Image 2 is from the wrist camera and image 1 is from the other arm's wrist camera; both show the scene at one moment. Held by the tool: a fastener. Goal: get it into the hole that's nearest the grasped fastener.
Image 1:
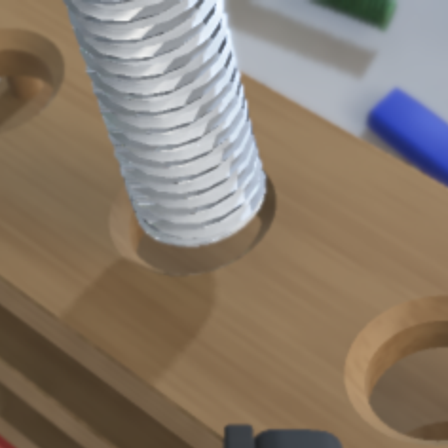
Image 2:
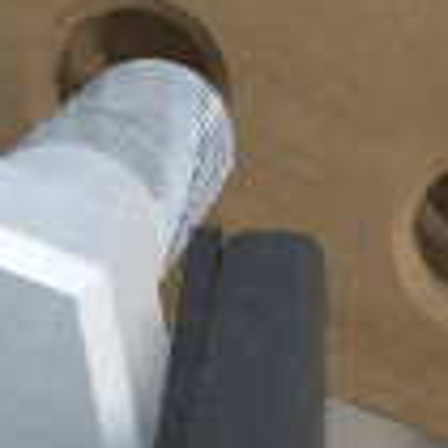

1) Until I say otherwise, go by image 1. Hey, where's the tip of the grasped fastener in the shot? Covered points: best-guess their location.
[200, 198]

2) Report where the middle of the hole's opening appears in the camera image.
[192, 210]

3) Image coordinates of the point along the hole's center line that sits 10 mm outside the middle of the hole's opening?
[177, 152]

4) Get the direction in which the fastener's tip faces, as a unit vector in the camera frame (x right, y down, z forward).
[0.25, 0.58, 0.78]

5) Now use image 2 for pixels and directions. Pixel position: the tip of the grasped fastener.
[153, 138]

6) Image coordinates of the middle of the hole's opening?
[126, 94]

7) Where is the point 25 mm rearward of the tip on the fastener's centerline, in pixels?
[98, 202]

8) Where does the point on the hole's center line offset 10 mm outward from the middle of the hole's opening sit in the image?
[108, 114]

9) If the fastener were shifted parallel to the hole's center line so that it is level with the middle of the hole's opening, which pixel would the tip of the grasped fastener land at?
[163, 124]

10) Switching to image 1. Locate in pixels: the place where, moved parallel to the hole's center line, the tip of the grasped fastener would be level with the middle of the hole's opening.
[208, 234]

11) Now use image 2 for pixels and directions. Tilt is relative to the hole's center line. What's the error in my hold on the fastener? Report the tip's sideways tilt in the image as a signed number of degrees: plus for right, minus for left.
2°

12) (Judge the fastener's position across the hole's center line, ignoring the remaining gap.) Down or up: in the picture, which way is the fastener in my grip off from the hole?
down
